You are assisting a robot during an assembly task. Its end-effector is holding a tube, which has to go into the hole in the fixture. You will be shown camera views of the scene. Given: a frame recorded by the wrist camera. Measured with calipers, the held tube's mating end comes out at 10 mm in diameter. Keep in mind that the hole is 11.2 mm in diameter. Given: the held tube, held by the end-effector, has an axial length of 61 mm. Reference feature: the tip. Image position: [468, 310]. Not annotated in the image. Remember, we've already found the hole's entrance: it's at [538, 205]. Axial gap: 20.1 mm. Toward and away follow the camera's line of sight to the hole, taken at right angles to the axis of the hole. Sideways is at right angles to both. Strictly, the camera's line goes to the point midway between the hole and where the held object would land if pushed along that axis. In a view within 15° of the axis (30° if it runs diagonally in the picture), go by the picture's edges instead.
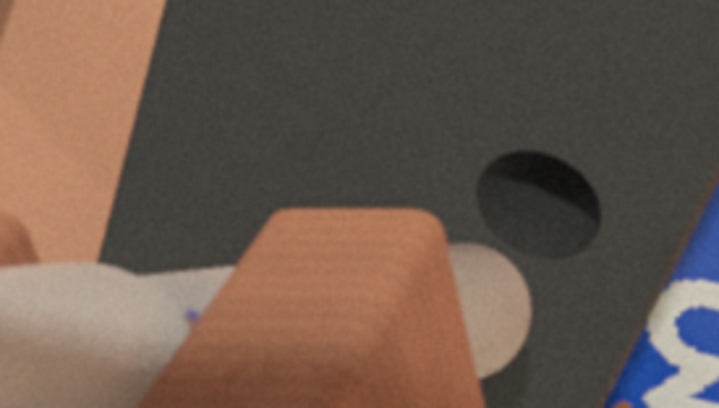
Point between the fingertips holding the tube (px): [202, 368]
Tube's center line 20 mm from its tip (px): [346, 337]
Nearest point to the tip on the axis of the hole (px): [438, 347]
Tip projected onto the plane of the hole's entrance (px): [565, 171]
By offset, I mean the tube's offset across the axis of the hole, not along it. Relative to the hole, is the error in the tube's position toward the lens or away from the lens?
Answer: Toward the lens
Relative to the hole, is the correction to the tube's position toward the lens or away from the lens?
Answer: Away from the lens
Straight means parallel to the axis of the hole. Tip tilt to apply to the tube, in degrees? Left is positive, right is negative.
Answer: +15°
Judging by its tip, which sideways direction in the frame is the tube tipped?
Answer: Right
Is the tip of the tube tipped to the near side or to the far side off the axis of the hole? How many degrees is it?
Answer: Far side, 28°
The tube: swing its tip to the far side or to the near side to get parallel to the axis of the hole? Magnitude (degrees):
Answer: Near side, 28°
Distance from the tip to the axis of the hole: 5 mm
